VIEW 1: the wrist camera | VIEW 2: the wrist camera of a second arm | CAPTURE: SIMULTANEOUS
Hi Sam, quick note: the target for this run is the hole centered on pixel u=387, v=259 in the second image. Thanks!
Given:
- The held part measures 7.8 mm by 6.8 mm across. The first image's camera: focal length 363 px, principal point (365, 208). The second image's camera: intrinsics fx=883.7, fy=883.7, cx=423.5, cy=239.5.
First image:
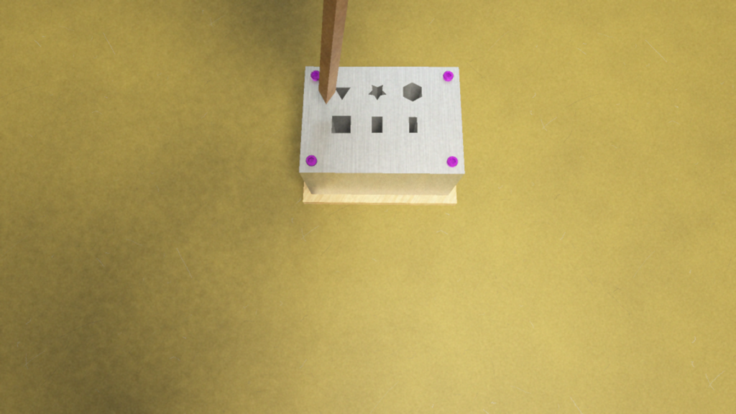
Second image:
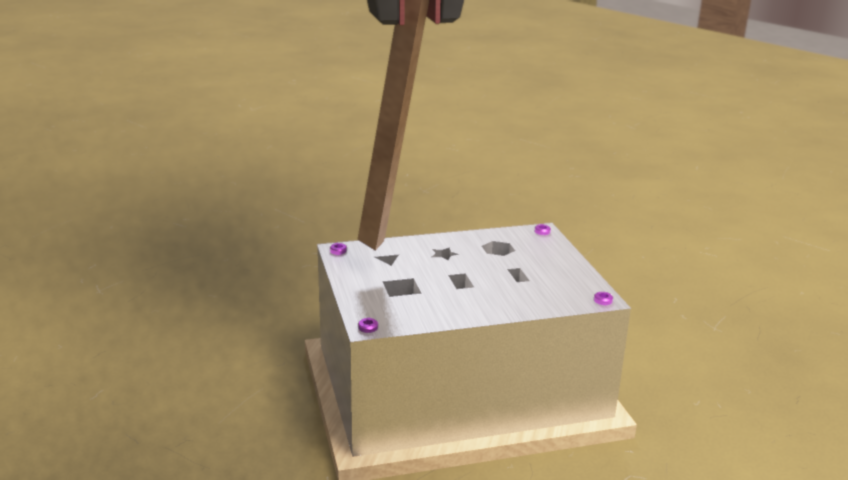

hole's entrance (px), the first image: (342, 91)
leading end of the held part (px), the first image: (326, 96)
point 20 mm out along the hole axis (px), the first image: (338, 66)
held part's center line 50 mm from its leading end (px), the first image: (334, 13)
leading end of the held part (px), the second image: (372, 245)
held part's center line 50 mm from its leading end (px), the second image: (404, 69)
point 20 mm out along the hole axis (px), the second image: (388, 196)
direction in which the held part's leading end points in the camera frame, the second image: [-0.19, 0.90, 0.39]
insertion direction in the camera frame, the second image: [-0.02, 0.90, 0.44]
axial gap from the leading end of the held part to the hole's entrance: 9.1 mm
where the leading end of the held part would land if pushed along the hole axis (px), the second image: (372, 273)
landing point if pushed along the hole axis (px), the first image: (328, 106)

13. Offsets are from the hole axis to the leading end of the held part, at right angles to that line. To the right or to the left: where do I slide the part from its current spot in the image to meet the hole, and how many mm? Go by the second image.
To the right, 4.5 mm

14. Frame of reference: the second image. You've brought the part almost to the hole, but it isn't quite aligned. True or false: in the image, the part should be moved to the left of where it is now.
False

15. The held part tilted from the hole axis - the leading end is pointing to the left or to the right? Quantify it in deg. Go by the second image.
left, 10°

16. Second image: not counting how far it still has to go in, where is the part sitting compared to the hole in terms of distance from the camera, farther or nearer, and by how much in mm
nearer, 9.1 mm

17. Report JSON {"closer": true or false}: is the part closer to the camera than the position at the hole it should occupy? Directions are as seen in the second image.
{"closer": true}

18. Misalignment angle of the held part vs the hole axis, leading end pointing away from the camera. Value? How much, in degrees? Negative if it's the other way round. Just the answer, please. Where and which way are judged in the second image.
-2

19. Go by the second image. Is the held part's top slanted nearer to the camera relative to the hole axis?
no

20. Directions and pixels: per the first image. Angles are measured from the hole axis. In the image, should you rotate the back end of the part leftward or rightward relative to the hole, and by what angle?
Leftward, 10°

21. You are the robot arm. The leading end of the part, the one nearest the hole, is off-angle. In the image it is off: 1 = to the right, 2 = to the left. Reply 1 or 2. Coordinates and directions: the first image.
2
